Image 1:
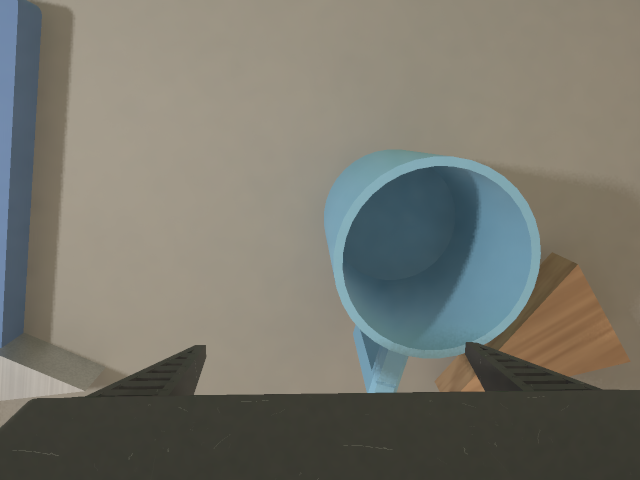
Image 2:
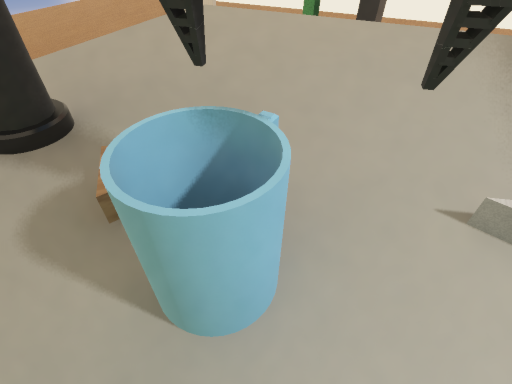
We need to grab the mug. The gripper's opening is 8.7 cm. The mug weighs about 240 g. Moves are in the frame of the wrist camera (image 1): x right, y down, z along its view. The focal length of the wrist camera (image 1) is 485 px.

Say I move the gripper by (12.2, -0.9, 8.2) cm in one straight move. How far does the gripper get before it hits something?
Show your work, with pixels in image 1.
Path of the gripper's tip: (336, 349) to (573, 294)
Height above the table: 12.8 cm to 5.0 cm
After 6.2 cm, a finger hits the mug at (355, 321).
Answer: About 6.2 cm

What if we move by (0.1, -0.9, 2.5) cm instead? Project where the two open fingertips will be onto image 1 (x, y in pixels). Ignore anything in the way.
(222, 313) and (447, 311)

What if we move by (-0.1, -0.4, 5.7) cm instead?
(232, 313) and (425, 312)

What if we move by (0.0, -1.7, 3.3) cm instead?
(225, 289) and (440, 287)
